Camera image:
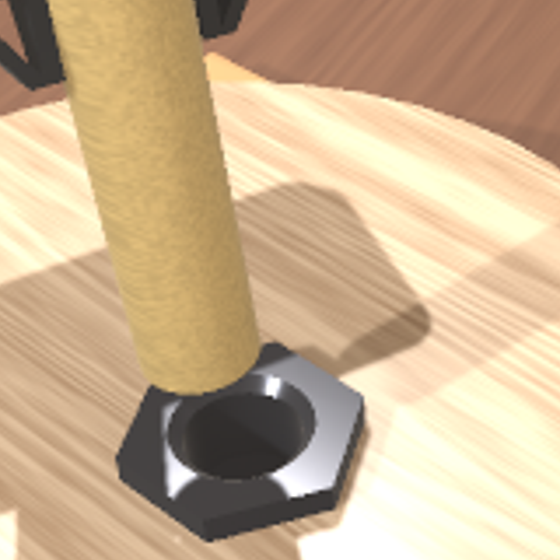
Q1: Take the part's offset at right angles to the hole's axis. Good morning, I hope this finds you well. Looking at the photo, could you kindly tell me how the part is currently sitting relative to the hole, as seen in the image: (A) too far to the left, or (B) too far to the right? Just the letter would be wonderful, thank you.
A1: A
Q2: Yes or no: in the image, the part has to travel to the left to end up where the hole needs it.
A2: No
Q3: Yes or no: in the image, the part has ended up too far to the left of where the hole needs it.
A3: Yes
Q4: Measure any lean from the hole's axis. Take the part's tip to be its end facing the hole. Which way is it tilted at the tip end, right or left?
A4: right
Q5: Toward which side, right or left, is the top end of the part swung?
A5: left
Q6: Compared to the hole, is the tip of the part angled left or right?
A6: Right.
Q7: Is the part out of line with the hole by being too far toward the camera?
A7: Yes
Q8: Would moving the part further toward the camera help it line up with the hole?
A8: No
